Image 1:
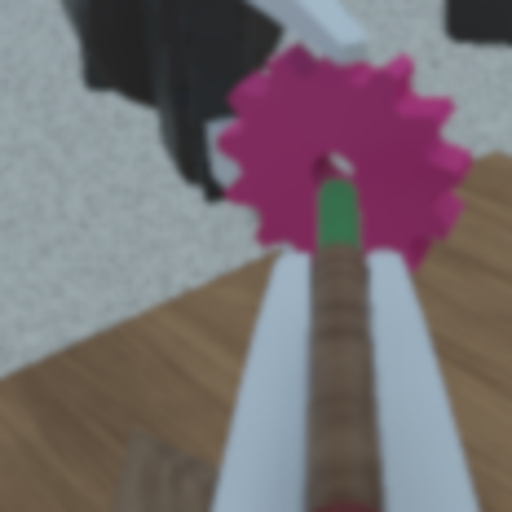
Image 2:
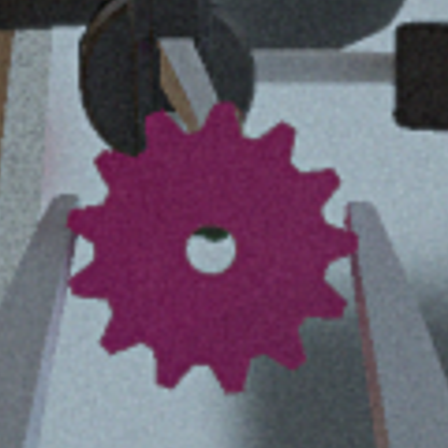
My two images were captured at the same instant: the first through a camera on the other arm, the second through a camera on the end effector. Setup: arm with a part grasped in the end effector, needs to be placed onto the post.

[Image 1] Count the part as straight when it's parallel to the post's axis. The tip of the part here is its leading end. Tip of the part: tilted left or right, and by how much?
Left by 21.1°
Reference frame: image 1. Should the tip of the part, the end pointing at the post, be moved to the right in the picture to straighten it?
Yes
